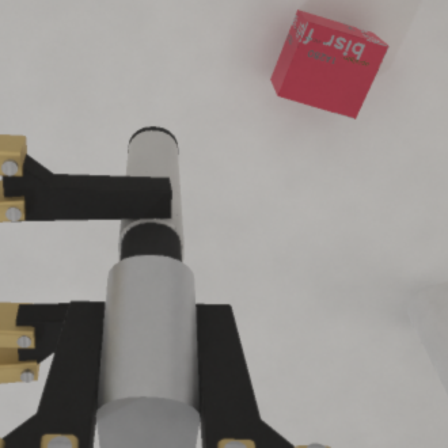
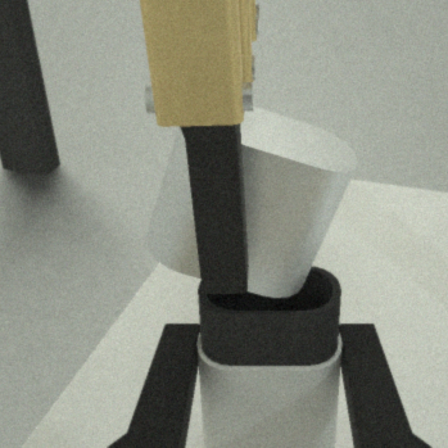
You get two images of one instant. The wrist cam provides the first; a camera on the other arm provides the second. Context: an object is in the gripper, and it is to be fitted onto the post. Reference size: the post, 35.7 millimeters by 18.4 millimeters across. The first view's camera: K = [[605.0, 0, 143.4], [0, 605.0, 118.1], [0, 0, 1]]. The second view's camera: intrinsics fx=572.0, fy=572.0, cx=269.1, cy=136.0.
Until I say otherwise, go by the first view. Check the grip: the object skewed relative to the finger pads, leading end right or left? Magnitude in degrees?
right, 0.2°
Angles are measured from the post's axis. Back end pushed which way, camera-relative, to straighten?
Toward the camera.
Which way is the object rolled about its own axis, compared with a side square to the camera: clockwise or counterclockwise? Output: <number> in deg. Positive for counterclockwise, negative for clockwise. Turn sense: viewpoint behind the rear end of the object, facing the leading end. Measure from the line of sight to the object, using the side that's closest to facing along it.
0.1
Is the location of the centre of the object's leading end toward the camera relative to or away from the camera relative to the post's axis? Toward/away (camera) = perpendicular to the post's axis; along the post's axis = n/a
toward
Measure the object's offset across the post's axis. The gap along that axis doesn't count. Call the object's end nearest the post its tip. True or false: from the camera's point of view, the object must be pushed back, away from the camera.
True
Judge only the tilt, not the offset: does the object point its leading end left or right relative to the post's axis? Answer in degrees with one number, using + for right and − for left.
0.2
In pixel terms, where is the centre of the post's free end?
(150, 305)
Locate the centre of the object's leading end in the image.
(150, 298)
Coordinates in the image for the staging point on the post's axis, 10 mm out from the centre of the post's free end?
(149, 330)
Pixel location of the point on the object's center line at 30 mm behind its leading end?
(148, 413)
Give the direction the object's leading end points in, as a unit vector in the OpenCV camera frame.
[0.03, -0.66, 0.75]
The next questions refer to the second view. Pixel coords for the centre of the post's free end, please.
(269, 288)
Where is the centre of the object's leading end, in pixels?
(226, 255)
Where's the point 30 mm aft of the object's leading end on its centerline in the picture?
(265, 150)
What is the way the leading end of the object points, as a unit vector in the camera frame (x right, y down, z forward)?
[-0.32, 0.86, 0.39]
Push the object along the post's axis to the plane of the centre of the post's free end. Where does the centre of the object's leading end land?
(227, 287)
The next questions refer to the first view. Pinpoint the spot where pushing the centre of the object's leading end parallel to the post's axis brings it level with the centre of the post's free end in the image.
(151, 276)
